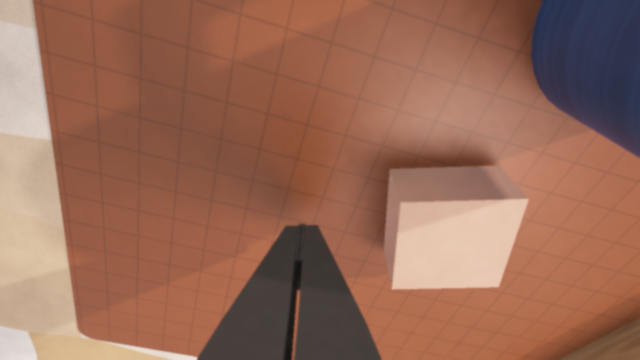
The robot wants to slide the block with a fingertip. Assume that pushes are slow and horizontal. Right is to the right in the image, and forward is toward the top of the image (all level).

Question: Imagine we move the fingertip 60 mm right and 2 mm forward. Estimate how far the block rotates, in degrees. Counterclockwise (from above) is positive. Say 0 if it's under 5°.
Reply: 0
